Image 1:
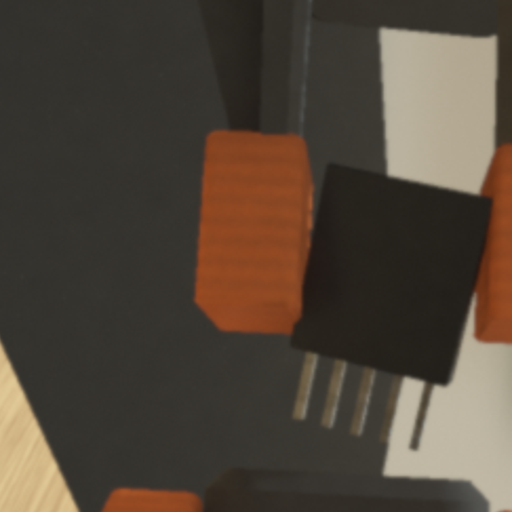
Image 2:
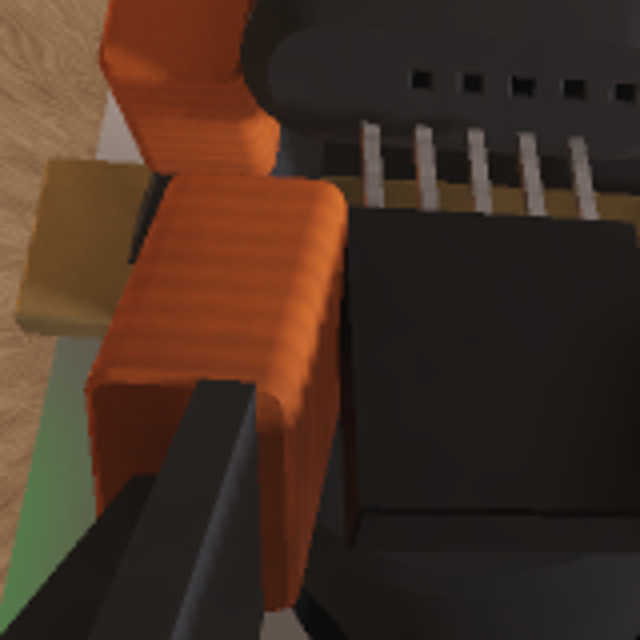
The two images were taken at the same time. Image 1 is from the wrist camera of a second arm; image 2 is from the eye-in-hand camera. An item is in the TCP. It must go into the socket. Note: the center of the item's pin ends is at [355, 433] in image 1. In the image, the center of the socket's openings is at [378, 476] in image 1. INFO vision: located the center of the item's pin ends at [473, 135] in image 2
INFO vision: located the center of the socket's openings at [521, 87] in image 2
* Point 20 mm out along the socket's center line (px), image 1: [386, 306]
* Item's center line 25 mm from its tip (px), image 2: [512, 470]
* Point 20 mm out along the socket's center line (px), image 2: [503, 262]
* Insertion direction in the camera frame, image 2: [0.03, -0.47, 0.88]
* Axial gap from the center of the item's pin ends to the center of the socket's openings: 4.7 mm
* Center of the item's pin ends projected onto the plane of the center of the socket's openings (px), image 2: [478, 99]
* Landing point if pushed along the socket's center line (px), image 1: [353, 474]
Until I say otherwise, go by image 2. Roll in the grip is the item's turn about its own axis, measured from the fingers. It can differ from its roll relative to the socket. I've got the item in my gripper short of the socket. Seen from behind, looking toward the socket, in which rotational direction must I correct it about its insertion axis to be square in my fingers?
Counter-clockwise
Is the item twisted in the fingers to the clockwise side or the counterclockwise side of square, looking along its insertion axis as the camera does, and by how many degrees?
the clockwise side, 12 degrees
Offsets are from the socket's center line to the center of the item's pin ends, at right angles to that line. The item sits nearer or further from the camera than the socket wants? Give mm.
Further, 1.3 mm.
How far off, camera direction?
1.3 mm too far from the camera.
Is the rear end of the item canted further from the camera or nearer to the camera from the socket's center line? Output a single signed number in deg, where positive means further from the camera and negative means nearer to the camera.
16
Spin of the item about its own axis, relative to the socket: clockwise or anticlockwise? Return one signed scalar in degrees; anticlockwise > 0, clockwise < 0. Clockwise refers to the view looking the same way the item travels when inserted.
-10
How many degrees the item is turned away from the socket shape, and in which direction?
10° clockwise
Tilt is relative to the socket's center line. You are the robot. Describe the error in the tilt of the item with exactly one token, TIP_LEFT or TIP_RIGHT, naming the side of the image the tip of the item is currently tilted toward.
TIP_LEFT
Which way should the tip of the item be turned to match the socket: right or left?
Right
